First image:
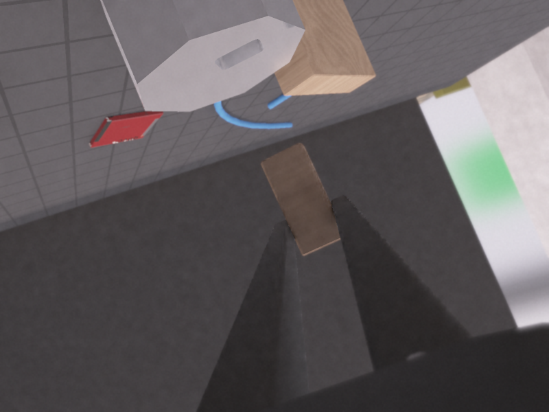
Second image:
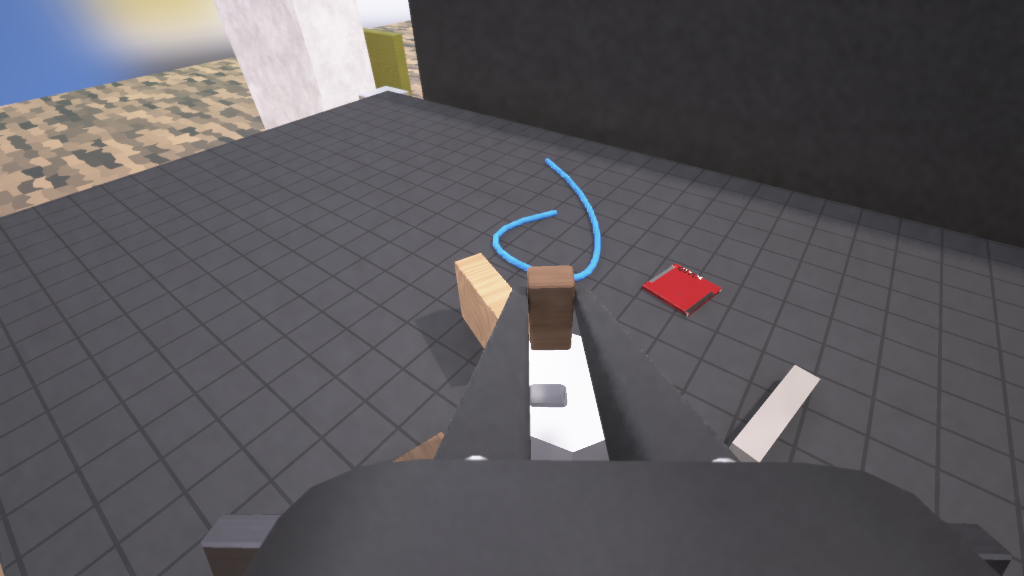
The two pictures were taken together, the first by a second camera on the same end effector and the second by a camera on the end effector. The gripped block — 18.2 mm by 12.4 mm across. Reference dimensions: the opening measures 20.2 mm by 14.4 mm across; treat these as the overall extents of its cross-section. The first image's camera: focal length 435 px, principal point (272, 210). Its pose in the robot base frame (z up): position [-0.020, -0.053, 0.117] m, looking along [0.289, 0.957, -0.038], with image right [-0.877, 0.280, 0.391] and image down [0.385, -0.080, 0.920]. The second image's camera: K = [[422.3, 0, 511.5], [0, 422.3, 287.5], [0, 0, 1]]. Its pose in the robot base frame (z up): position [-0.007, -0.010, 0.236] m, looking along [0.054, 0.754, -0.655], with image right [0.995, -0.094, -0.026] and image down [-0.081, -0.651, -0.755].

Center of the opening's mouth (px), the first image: (239, 55)
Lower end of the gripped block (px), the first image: (282, 154)
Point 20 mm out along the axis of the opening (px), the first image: (258, 99)
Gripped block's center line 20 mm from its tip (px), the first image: (303, 198)
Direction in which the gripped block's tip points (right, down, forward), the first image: [-0.41, -0.91, 0.11]
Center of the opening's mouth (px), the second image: (547, 395)
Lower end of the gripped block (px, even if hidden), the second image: (550, 340)
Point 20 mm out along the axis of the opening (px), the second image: (548, 371)
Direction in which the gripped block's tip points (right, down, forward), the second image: [0.06, 0.71, 0.71]
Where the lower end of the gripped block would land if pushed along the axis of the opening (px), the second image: (547, 397)
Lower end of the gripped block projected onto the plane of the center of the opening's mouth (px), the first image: (239, 53)
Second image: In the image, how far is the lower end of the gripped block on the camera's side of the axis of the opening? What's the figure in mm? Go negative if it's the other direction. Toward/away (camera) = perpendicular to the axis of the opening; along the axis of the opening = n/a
1
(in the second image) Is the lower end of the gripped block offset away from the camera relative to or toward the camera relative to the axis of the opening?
Toward
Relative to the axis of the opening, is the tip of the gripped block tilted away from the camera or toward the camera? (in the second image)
Away
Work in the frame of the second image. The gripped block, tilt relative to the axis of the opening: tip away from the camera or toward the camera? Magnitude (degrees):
Away, 4.2°
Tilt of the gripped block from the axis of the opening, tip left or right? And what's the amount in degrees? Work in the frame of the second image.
Right, 1.6°
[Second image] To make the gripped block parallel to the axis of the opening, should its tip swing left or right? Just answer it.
Left
